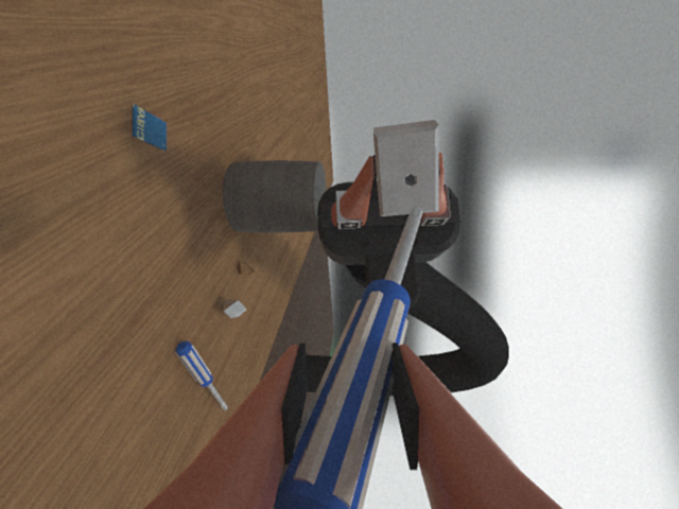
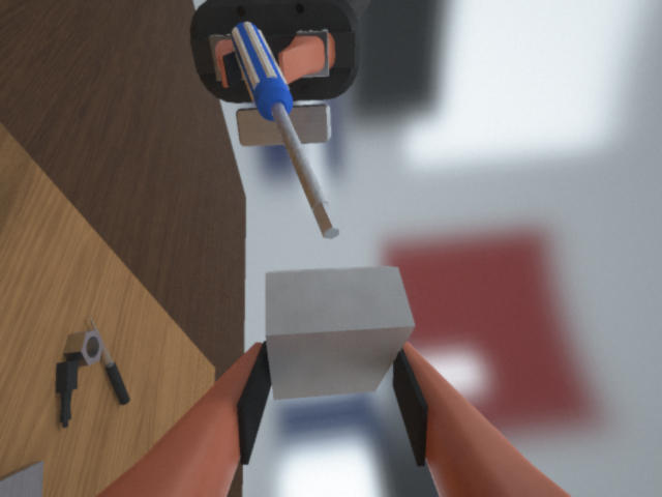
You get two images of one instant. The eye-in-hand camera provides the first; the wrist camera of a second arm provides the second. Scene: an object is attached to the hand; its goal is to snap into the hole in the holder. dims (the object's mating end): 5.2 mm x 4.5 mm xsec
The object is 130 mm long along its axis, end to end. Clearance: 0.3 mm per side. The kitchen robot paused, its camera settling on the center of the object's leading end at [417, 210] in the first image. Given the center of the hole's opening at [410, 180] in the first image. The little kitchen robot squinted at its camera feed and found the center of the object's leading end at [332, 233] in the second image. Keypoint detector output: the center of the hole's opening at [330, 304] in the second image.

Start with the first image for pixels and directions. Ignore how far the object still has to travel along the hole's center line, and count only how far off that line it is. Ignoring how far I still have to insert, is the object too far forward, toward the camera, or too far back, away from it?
It's too far back.

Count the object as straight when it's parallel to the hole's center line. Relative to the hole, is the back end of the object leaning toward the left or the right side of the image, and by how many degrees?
Toward the left side, 12 degrees

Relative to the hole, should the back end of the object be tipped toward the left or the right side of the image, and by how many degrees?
Toward the right side, 12 degrees

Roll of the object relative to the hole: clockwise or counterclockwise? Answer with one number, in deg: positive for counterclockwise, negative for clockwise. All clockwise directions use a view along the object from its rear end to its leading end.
0
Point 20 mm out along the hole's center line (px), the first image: [413, 194]
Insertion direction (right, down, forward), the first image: [0.13, -0.49, 0.86]
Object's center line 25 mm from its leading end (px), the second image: [306, 174]
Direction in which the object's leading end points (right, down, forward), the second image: [0.31, 0.77, -0.57]
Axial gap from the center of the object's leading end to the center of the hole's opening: 16.6 mm
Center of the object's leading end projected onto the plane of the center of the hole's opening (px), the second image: [340, 285]
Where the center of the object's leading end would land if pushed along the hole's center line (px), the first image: [414, 197]
